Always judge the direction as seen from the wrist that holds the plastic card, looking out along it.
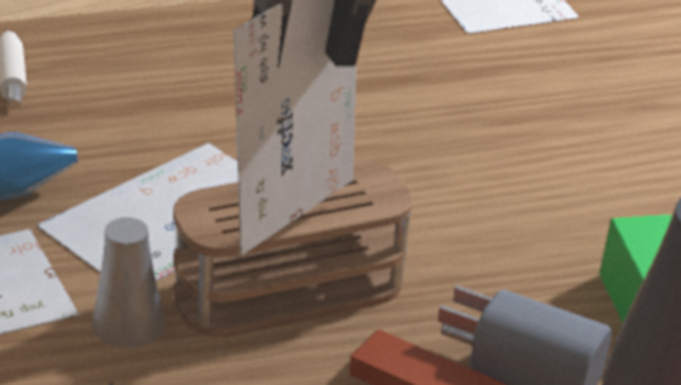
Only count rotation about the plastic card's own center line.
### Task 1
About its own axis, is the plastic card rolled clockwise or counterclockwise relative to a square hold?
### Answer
Counterclockwise

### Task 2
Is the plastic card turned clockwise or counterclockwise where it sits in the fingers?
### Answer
Counterclockwise
